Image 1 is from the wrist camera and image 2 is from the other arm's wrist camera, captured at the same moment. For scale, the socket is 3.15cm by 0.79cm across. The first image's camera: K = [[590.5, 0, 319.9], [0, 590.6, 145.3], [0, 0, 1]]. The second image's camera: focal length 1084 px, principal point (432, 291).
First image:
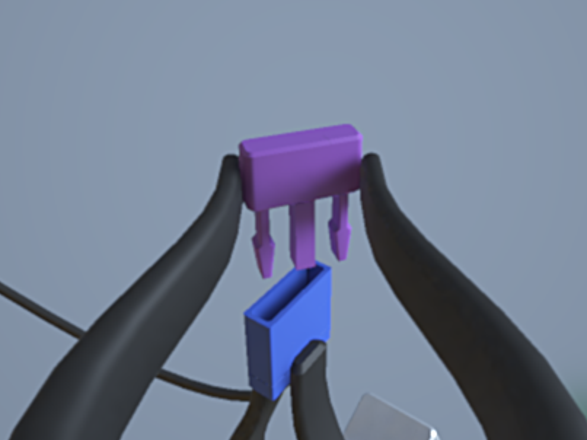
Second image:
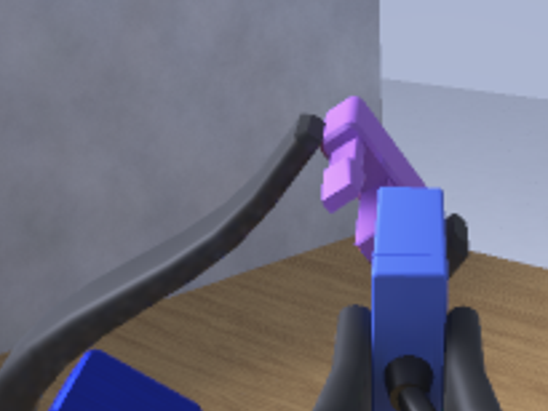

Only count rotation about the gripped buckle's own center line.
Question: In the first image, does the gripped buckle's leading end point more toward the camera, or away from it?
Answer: away

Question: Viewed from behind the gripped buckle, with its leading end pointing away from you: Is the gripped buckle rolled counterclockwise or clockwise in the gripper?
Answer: counterclockwise
